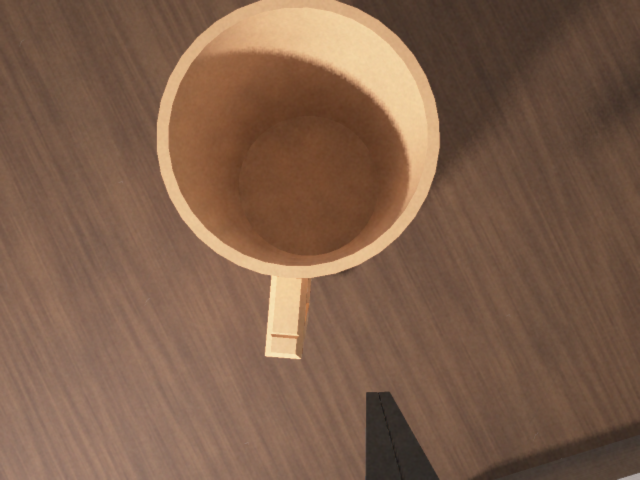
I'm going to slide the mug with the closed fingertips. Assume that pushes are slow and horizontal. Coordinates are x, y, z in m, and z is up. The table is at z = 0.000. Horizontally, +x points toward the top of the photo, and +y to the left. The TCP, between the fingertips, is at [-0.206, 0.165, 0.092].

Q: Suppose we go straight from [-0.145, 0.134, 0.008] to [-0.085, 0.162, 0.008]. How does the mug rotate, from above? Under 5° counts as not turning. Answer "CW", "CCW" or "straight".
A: CCW
